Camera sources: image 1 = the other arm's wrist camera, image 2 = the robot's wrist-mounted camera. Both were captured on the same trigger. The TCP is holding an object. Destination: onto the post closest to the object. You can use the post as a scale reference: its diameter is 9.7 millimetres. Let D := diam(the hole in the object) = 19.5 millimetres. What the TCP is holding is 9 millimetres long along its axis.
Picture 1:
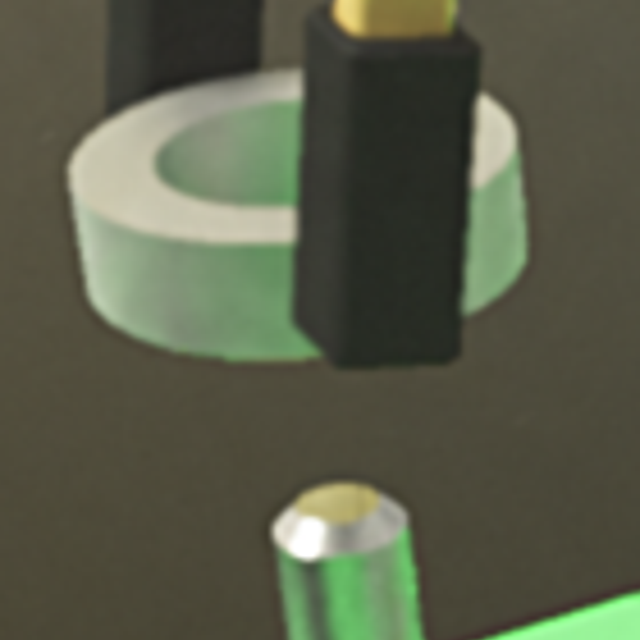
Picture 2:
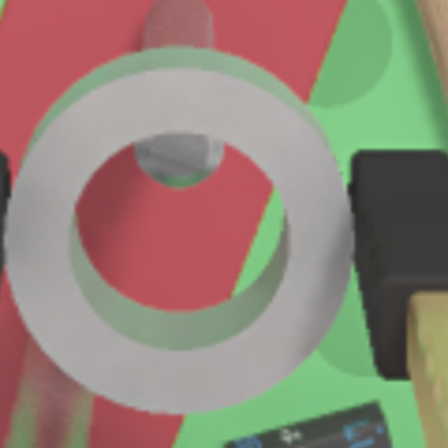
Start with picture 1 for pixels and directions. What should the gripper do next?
It's lined up and straight, so slide it straight on.
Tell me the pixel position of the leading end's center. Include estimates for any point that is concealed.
[308, 266]
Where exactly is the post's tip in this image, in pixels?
[337, 504]
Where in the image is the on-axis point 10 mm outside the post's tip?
[321, 379]
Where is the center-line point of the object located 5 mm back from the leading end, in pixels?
[300, 200]
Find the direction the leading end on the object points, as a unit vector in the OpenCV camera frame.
[0.03, 0.82, 0.57]
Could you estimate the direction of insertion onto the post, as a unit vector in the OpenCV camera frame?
[0.03, 0.82, 0.57]
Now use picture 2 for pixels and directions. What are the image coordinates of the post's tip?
[179, 147]
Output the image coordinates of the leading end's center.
[179, 209]
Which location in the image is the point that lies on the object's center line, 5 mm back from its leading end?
[179, 227]
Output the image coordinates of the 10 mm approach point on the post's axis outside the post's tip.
[179, 177]
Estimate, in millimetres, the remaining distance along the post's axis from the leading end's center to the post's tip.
18.7 mm
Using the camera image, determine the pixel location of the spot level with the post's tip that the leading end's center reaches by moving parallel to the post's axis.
[179, 149]
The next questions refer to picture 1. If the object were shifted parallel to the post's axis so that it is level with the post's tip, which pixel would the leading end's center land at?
[340, 503]
